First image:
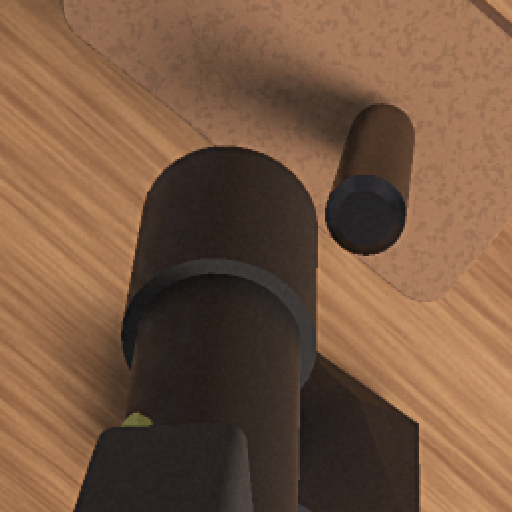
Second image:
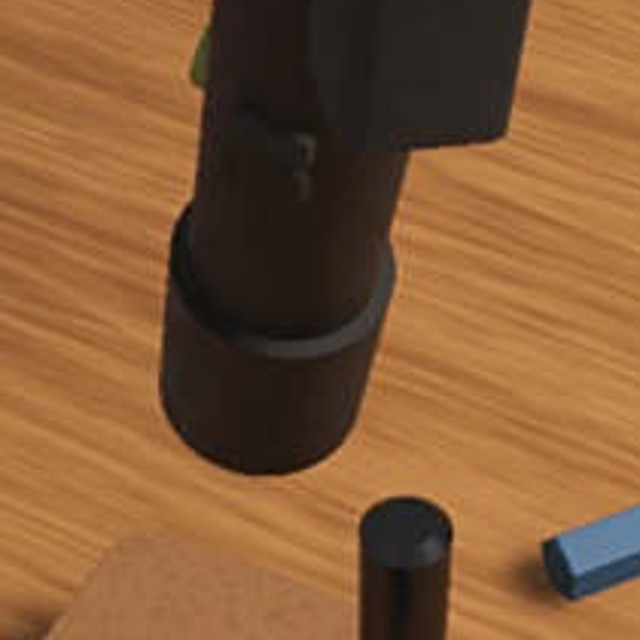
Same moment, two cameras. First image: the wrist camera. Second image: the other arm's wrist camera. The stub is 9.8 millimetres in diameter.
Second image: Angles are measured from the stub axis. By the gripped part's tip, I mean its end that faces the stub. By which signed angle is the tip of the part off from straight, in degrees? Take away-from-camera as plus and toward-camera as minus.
+14°
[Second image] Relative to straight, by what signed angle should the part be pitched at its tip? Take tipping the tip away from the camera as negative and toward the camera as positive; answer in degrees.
+14°
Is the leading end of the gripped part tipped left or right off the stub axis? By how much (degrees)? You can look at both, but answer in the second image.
7 deg left
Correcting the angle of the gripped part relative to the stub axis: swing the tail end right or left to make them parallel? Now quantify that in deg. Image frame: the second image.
7 deg left
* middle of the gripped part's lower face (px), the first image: (229, 226)
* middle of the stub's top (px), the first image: (364, 218)
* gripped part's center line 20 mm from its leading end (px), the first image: (220, 332)
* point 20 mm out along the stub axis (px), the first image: (354, 266)
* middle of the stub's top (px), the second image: (406, 520)
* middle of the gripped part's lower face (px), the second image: (260, 389)
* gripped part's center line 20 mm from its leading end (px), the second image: (281, 273)
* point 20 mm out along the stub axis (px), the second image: (411, 384)
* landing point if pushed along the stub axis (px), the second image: (267, 515)
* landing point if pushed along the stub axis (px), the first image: (251, 185)
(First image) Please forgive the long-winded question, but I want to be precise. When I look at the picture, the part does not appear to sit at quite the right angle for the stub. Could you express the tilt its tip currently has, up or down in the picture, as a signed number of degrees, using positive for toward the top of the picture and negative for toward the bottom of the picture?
+16°
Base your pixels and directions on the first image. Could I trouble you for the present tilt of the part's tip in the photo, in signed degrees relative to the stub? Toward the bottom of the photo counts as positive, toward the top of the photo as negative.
-16°
